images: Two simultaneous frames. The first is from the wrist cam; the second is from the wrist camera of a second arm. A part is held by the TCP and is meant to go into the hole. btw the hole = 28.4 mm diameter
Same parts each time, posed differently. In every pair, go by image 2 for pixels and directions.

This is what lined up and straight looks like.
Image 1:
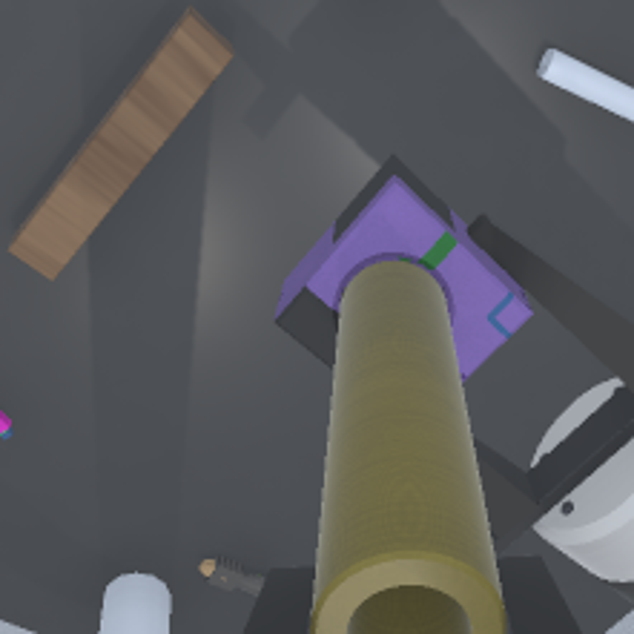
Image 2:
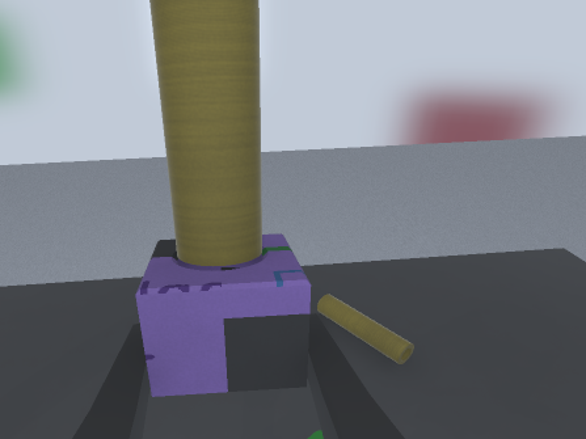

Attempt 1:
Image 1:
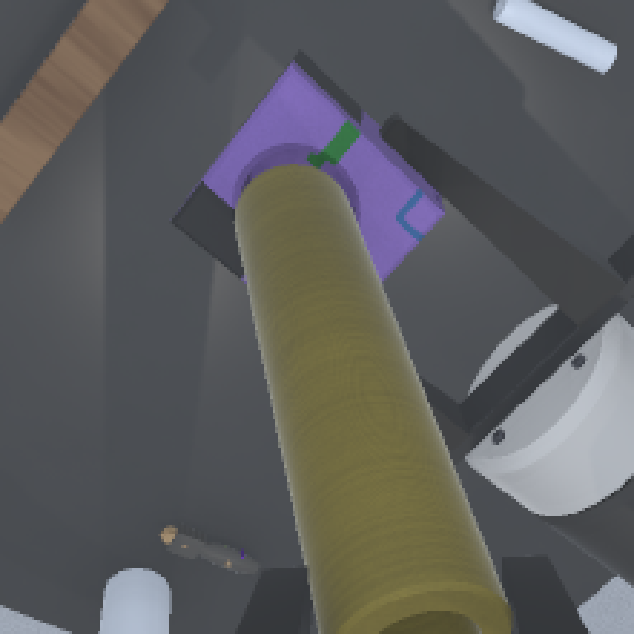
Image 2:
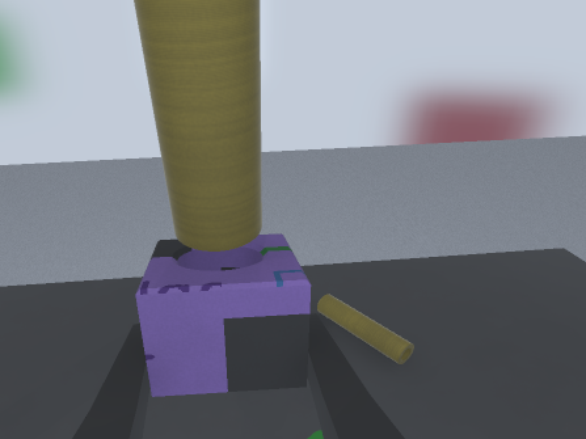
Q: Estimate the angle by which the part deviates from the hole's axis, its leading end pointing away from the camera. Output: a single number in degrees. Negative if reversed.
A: 17
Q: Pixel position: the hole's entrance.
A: [219, 253]
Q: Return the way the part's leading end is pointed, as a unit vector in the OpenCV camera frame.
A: [0.05, 0.73, 0.69]

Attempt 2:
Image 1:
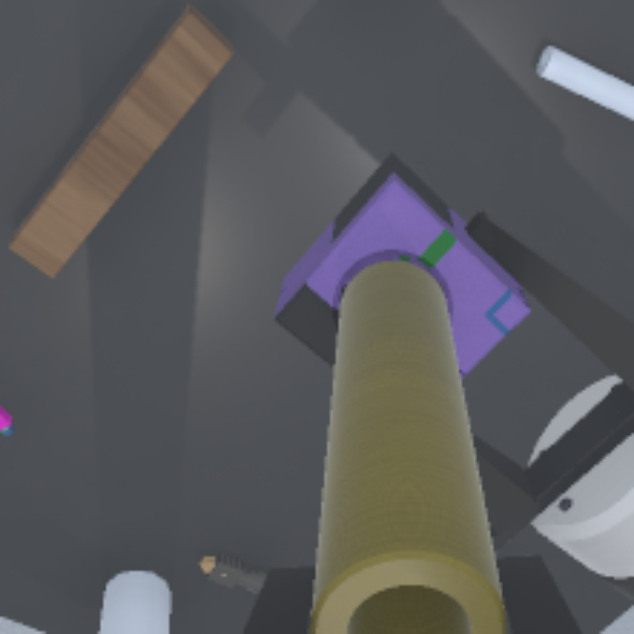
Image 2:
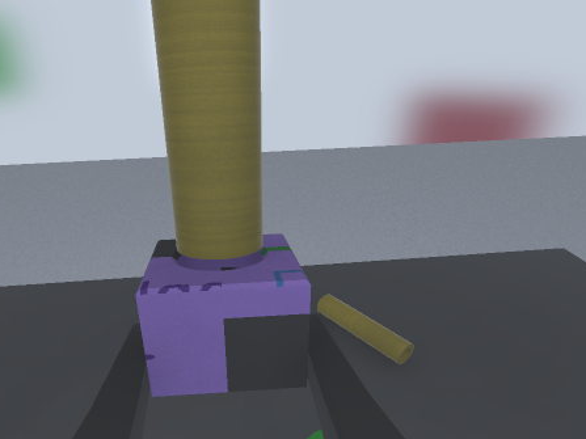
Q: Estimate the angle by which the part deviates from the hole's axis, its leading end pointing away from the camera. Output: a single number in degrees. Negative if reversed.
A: 0
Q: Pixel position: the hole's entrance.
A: [219, 253]
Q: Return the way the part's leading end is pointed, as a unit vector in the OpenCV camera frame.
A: [0.04, 0.90, 0.44]

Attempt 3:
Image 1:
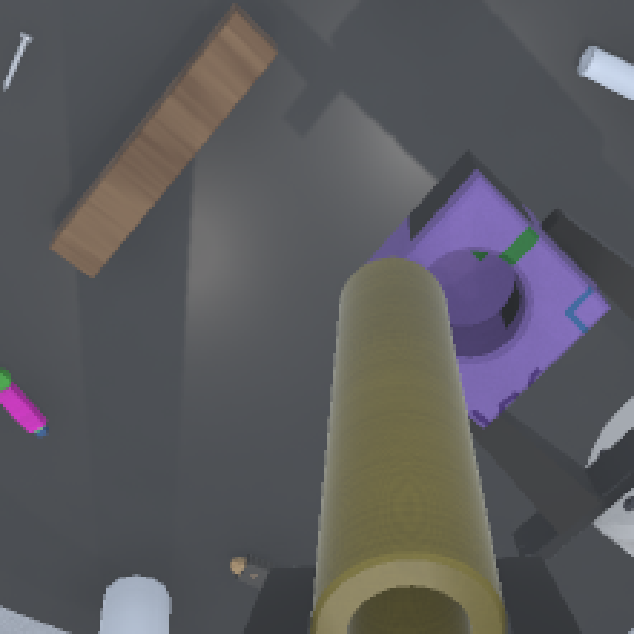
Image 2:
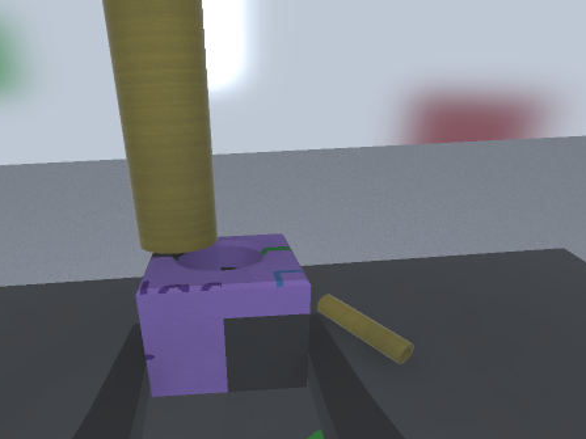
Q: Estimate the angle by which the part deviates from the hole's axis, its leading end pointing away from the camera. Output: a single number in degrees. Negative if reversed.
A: 0
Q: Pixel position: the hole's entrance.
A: [219, 253]
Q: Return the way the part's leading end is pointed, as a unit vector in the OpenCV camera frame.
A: [0.04, 0.89, 0.45]
